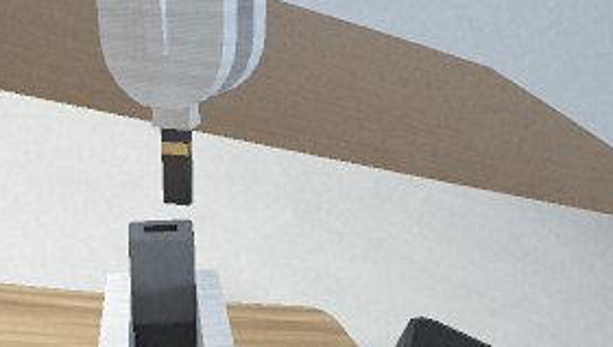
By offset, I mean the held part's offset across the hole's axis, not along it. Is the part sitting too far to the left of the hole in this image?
No
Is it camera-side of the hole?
No.
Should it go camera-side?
Yes.
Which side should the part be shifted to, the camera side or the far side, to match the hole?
The camera side, 9.1 mm.
